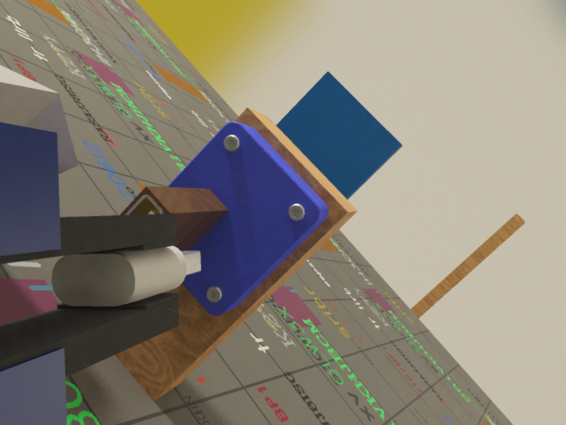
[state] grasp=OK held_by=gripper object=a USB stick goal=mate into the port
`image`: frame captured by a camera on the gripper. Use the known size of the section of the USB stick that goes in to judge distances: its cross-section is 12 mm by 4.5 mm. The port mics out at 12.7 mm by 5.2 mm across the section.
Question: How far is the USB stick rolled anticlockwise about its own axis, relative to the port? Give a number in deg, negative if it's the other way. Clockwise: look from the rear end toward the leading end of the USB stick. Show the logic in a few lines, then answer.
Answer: Across its leading end, its midline runs from (174, 250) to (175, 271)
Matched to the port, that would run from (168, 253) to (182, 268)
So it's rolled about 42° clockwise
So: -42
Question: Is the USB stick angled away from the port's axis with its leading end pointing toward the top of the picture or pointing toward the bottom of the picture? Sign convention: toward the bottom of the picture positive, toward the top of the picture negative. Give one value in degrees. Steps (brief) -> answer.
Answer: Leading end at (175, 261)
30 mm back along its center line: (102, 277)
If it were straight, that would be at (102, 277)
The difference has a component of 0.0 px toward the top of the picture
At about 5.83 px/mm, that's 0.0 / 5.83 = 0.0 mm
Its rear end leans asin(0.0 / 30) = 0° that way
So: 0
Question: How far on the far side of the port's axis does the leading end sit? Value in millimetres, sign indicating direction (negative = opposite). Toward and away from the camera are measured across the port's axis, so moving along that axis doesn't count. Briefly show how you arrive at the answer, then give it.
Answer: Leading end at (175, 261), port at (135, 224)
Gap along the axis ≈ 3.0 mm
Pushed straight in, it lands at (181, 260)
Its miss has a component of 40.2 px nearer to the camera
Scale that way ≈ 4.08 px/mm
Offset = 40.2 / 4.08 = 9.9 mm
So: -9.9
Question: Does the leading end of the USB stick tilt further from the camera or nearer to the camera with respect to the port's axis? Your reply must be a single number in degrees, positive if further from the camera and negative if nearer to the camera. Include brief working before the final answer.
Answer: If it were straight, the USB stick would be seen about 25° from end-on
It's seen about 25° from end-on
Its rear end leans 25 - 25 = 0°
So: 0
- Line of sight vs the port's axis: 28°
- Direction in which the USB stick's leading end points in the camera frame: [0.26, -0.02, 0.97]
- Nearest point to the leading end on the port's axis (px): (128, 224)
